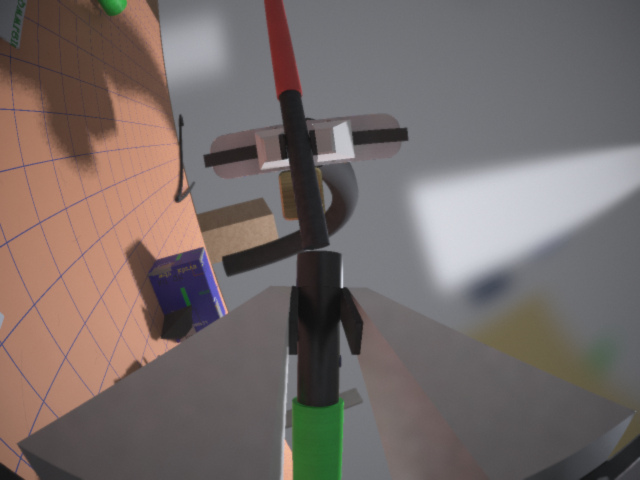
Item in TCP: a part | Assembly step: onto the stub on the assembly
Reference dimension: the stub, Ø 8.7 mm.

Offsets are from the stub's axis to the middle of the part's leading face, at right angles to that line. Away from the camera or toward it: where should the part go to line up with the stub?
Toward it
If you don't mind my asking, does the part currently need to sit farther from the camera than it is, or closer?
closer
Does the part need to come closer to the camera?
Yes.
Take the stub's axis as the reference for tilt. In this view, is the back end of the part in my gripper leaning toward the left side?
Yes
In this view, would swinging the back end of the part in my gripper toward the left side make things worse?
Yes
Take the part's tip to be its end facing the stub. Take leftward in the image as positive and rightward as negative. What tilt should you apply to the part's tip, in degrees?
11°
